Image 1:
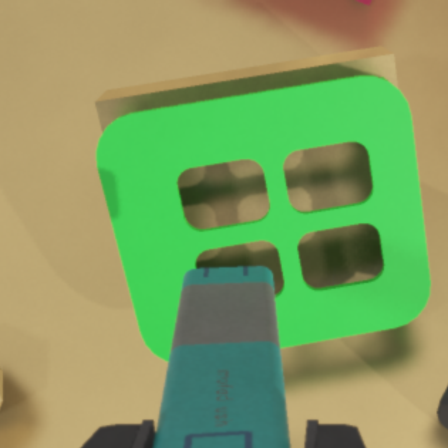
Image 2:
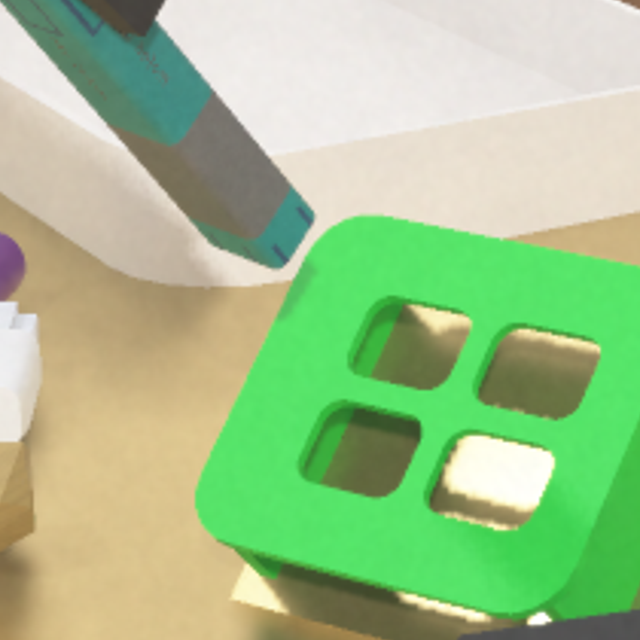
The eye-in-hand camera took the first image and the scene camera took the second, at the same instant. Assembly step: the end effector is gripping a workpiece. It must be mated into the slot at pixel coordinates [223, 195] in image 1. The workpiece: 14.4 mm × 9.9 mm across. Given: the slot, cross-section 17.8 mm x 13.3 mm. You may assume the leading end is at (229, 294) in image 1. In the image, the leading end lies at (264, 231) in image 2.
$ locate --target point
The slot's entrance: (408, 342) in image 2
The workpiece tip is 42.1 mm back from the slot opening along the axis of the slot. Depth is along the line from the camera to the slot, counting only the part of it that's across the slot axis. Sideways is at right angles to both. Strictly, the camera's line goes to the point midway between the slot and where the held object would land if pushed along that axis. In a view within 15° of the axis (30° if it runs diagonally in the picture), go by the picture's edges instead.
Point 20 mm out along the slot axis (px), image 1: (222, 221)
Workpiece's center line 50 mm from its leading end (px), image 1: (224, 442)
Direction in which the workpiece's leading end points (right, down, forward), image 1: [-0.12, -0.39, 0.91]
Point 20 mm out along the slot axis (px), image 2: (350, 272)
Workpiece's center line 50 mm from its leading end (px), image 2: (93, 28)
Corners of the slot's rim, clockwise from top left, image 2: (376, 291), (478, 313), (441, 394), (338, 371)
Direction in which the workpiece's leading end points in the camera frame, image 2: [0.41, 0.59, 0.70]
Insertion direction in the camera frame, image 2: [0.41, 0.59, 0.70]
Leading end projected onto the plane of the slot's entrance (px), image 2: (392, 382)
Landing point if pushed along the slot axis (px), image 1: (231, 225)
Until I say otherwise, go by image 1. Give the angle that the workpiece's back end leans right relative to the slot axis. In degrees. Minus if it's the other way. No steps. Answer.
0.0
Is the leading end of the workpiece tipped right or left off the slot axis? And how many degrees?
0.0°
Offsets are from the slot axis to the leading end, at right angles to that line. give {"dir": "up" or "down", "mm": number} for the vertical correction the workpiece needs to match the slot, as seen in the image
{"dir": "up", "mm": 6}
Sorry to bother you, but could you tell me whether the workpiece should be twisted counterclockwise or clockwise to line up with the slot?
Counterclockwise
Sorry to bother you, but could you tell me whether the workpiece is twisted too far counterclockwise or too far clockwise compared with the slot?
Clockwise
